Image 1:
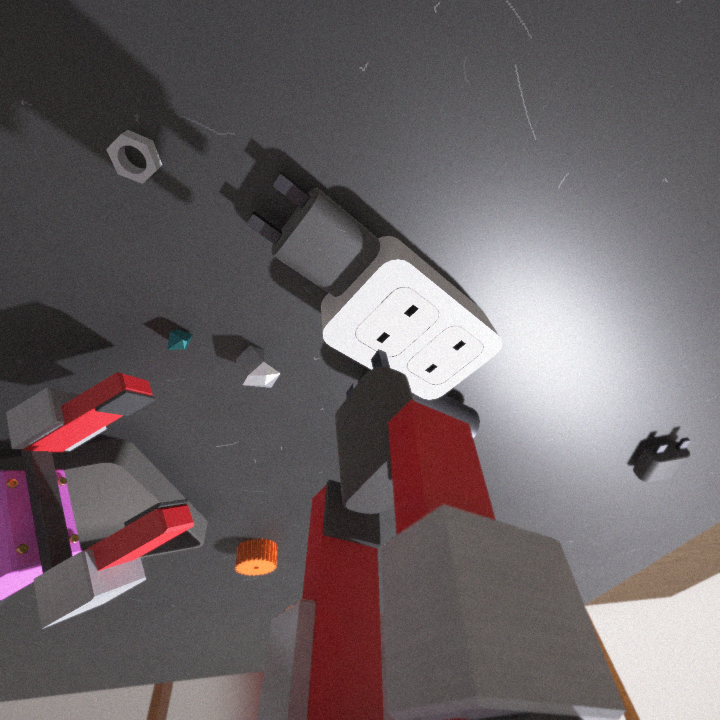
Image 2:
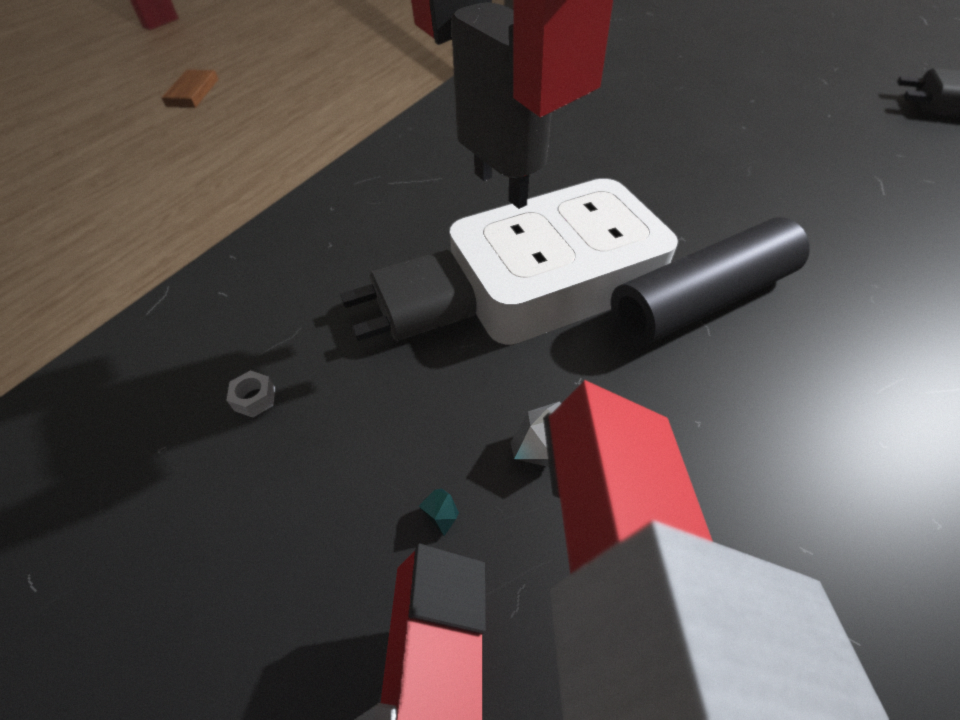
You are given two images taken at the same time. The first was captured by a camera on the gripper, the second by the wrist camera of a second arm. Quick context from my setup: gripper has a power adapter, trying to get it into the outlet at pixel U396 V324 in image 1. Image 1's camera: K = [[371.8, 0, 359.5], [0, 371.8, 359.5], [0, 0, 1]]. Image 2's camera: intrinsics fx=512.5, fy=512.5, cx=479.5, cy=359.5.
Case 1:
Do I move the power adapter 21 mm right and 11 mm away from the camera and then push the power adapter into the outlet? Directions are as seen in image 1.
Not yet. Roll the power adapter 10.5 deg clockwise, as seen from its rear end. Then make that move, and guide it straight in.
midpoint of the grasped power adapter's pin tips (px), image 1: x=365, y=372
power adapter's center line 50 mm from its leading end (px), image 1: x=383, y=471
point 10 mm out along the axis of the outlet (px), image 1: x=400, y=336
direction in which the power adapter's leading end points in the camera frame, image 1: [-0.12, -0.65, 0.75]
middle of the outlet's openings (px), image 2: x=528, y=243
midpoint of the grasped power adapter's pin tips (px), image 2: x=499, y=190
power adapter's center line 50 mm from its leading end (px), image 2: x=502, y=46
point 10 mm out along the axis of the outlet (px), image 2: x=529, y=225
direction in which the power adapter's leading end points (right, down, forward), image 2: [0.01, 0.61, 0.79]
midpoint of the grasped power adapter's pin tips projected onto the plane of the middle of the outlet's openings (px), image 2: x=497, y=269
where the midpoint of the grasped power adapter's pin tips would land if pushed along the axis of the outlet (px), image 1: x=355, y=318
